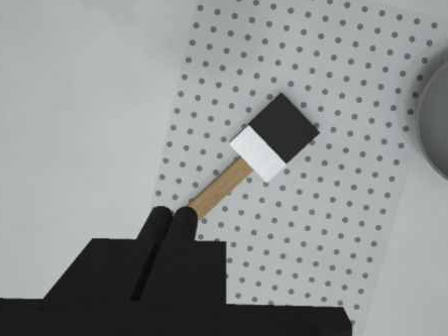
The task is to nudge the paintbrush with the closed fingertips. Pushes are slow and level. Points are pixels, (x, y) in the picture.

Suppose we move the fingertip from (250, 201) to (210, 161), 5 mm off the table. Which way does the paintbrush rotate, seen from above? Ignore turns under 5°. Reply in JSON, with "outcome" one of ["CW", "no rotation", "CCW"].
{"outcome": "CW"}
